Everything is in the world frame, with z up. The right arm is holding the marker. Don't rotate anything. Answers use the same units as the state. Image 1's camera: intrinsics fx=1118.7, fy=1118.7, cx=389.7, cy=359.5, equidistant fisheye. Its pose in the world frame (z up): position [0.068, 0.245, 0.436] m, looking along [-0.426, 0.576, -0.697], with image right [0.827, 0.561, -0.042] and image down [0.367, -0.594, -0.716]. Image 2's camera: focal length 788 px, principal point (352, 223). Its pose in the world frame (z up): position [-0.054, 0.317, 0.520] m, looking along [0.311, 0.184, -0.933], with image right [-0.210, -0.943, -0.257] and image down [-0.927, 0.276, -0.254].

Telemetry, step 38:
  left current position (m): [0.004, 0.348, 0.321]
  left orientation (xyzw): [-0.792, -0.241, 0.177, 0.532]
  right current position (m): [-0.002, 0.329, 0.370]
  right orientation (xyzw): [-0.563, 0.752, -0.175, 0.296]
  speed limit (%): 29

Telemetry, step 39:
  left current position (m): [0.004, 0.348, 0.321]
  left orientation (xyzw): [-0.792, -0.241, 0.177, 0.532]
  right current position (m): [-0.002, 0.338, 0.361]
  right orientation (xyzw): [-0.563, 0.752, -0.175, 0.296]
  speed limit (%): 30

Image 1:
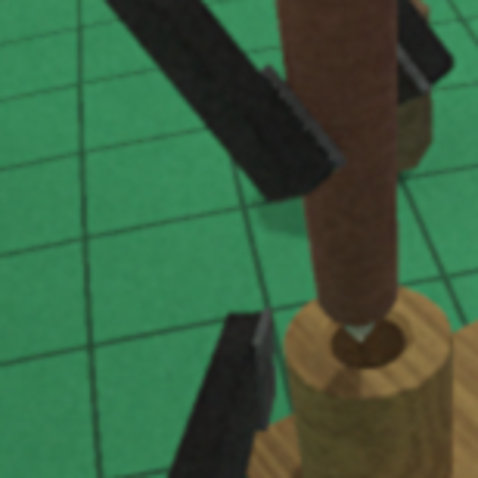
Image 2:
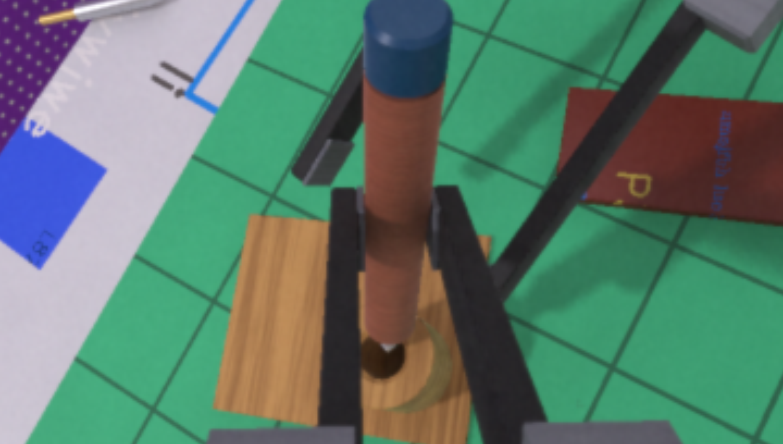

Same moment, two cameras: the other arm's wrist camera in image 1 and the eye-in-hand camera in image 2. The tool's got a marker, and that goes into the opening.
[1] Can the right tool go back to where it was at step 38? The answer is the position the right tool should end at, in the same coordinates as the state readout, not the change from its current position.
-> [-0.002, 0.329, 0.370]
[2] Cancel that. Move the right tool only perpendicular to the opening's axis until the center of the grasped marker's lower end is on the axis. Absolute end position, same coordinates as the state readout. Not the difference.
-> [-0.003, 0.341, 0.361]
